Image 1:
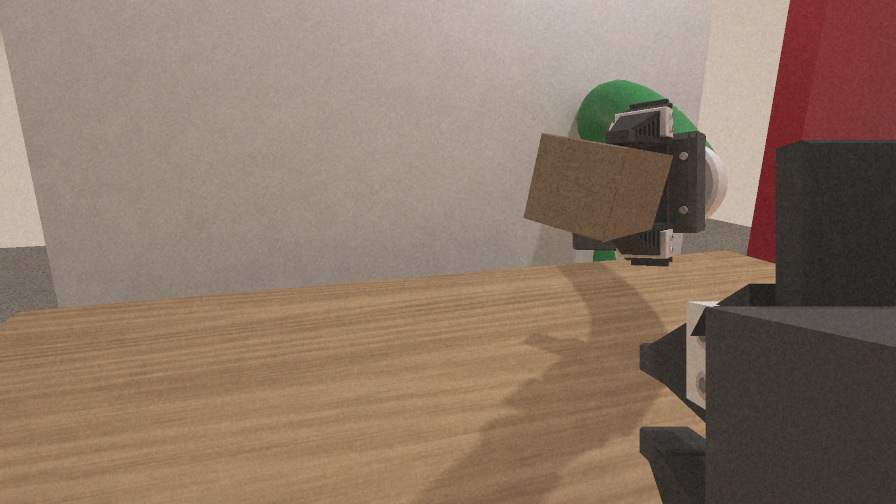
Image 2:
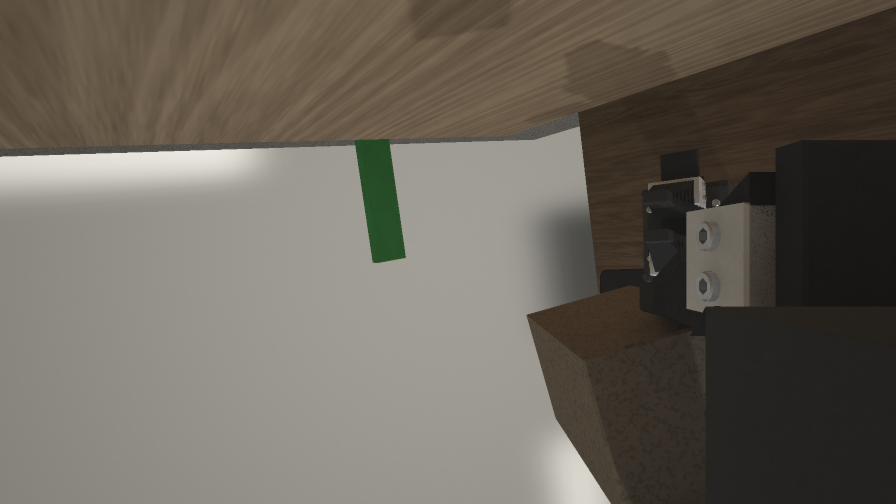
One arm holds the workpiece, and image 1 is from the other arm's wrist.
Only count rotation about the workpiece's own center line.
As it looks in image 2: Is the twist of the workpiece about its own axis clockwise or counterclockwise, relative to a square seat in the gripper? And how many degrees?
Counterclockwise, 16 deg
